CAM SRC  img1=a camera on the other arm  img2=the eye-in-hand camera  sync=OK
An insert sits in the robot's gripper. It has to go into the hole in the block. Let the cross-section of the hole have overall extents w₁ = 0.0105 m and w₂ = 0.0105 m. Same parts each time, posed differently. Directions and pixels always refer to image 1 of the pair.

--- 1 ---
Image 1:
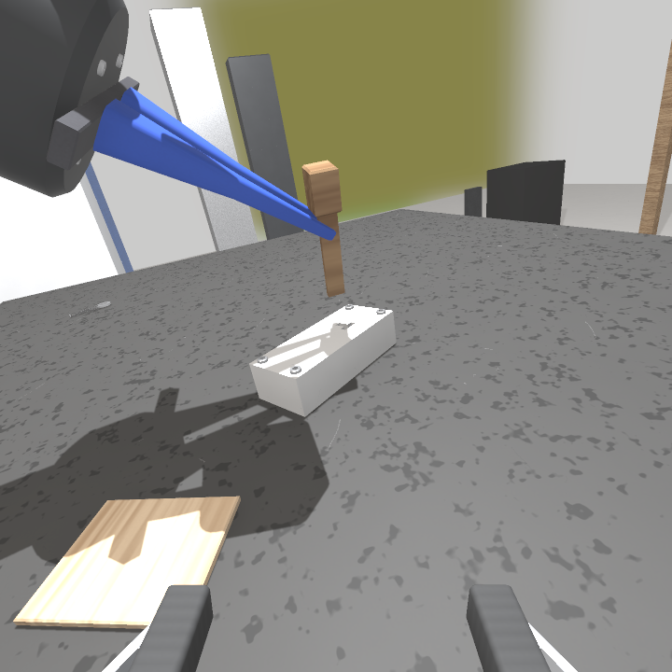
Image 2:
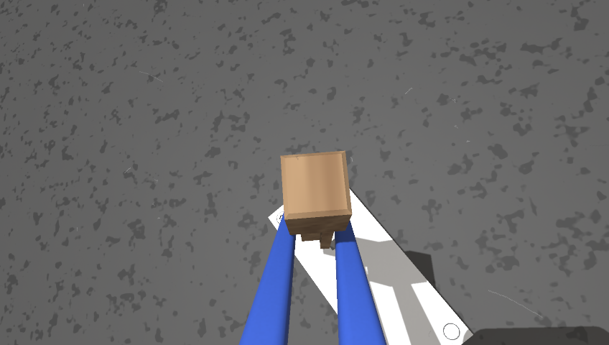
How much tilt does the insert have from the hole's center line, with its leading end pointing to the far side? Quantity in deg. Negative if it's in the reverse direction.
15
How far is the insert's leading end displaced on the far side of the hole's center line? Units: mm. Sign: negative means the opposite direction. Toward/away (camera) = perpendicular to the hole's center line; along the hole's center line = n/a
5
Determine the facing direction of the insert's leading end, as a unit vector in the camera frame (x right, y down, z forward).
[0.09, 0.76, 0.65]

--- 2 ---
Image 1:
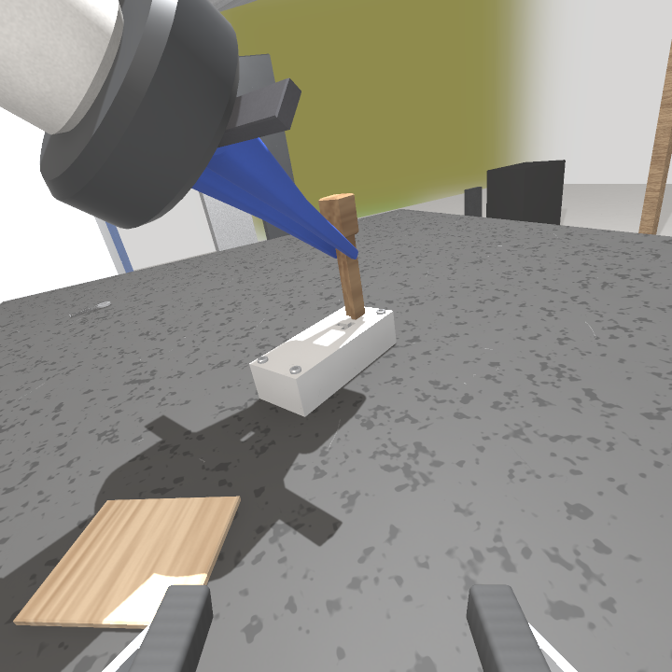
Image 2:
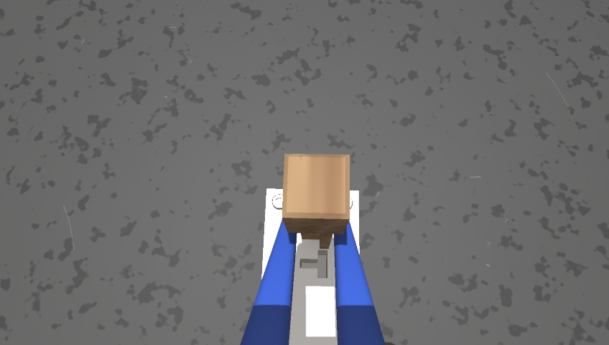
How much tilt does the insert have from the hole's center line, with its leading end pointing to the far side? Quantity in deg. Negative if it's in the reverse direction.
0
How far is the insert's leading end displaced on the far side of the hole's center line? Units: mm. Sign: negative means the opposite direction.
8
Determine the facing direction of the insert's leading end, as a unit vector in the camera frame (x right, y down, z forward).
[0.16, 0.89, 0.43]

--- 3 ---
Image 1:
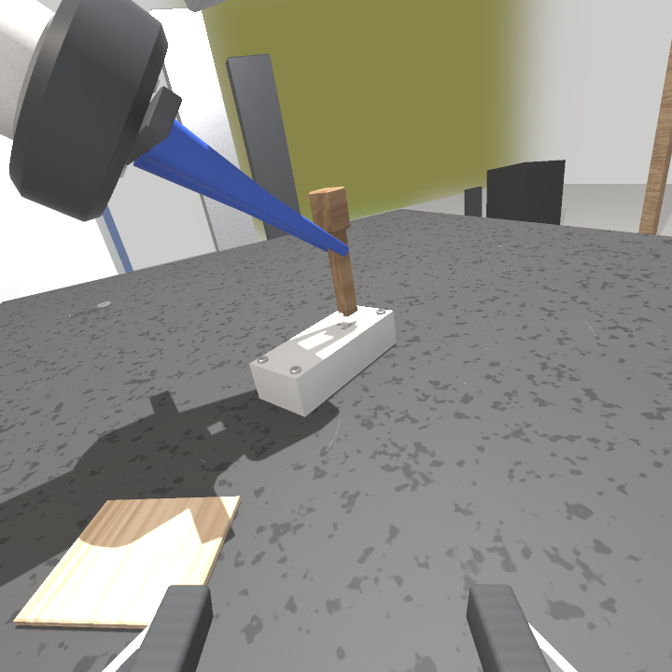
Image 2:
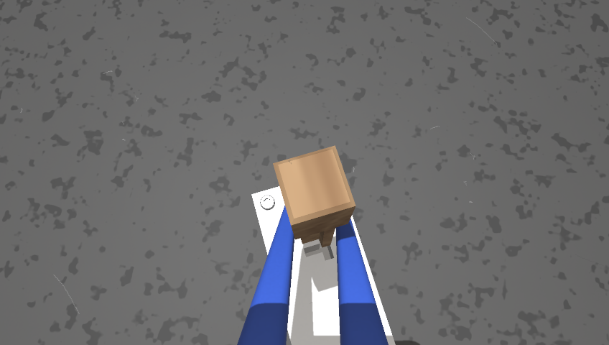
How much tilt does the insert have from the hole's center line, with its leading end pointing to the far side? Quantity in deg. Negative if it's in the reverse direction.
0
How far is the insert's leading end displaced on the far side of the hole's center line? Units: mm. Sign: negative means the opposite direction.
3
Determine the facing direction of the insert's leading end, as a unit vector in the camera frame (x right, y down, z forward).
[0.16, 0.89, 0.43]

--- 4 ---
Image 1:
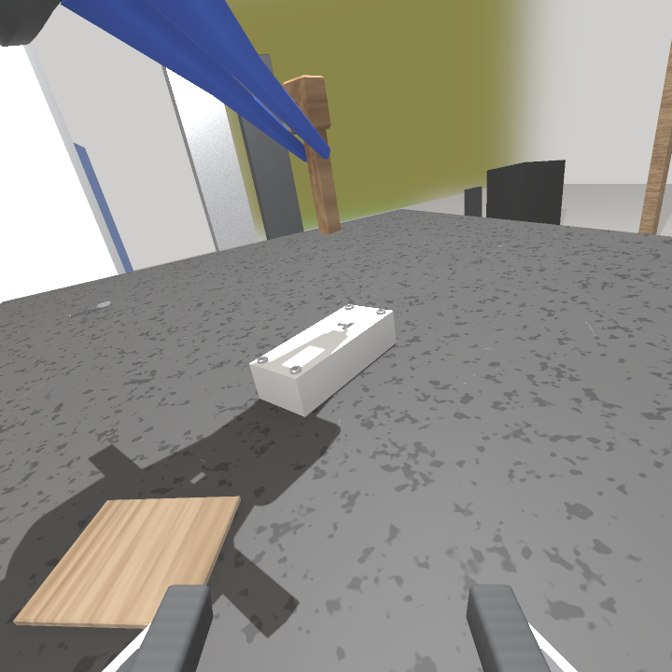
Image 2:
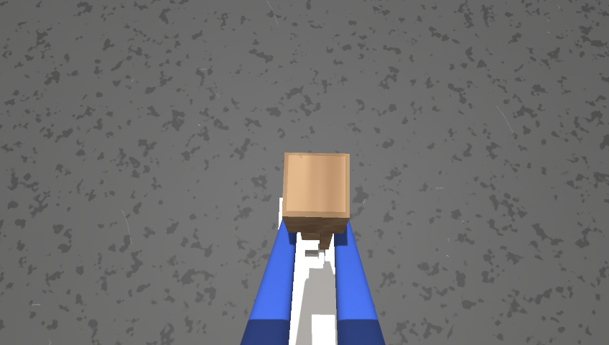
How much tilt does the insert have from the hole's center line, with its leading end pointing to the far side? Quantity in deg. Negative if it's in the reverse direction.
0
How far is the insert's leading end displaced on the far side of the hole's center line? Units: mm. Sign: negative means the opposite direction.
0
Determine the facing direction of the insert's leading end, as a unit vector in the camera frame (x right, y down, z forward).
[0.16, 0.89, 0.43]

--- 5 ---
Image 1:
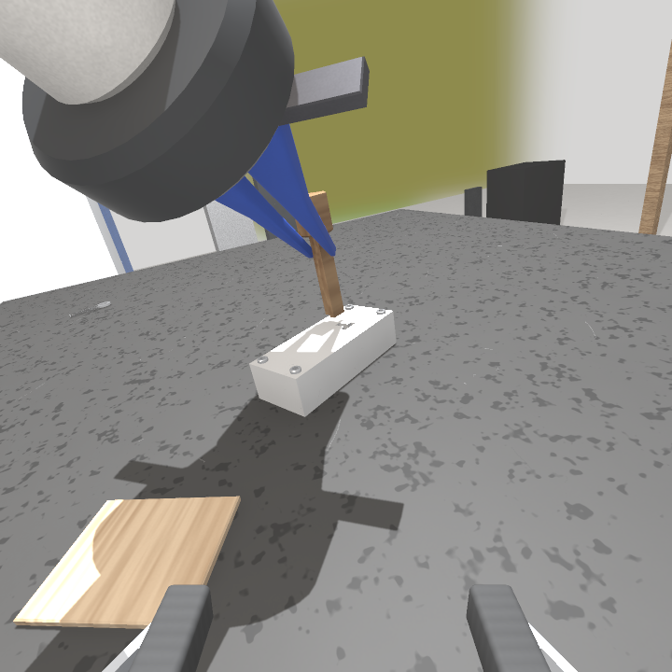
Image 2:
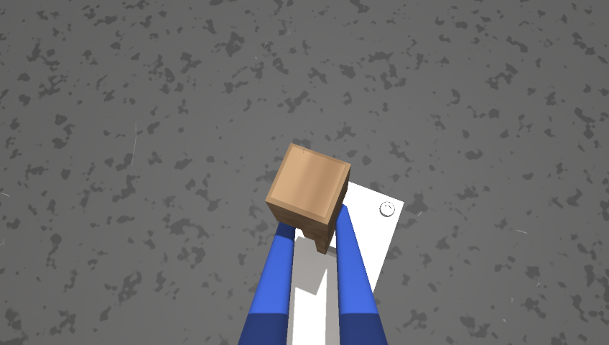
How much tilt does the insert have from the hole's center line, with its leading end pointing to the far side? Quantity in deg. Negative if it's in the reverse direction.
-1
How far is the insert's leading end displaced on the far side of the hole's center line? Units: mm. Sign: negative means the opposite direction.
8
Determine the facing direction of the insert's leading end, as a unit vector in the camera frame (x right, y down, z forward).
[0.19, 0.90, 0.40]
